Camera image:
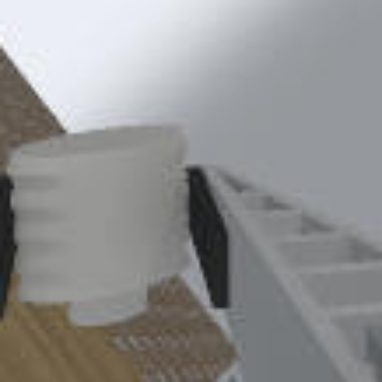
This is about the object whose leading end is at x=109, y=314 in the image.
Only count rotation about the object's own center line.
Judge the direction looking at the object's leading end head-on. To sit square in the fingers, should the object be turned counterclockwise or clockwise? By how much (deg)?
Counterclockwise, 27°
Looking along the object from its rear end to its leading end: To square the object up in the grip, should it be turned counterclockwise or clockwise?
Clockwise
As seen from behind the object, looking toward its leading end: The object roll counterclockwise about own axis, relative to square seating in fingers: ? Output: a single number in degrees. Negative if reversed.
27
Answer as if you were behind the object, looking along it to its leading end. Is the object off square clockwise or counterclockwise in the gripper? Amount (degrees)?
Counterclockwise, 27°
